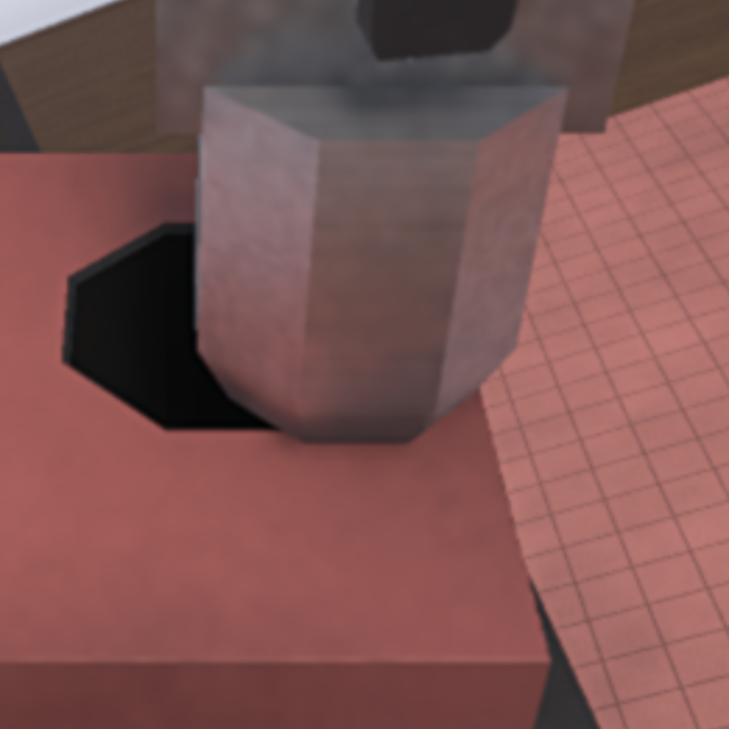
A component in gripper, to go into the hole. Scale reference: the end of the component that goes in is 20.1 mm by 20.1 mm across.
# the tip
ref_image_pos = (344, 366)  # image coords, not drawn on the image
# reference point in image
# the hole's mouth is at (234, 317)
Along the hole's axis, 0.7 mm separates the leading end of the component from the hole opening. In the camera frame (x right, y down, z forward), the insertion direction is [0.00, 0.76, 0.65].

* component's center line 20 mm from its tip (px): (372, 101)
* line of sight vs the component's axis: 51°
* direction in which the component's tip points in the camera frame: [0.00, 0.76, 0.65]
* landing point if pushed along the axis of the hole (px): (343, 374)
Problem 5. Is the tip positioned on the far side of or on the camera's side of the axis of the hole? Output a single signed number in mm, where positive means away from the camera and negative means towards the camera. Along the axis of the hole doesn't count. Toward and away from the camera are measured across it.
-6
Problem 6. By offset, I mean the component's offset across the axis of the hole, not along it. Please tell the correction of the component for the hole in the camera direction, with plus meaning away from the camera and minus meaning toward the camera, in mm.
+6 mm
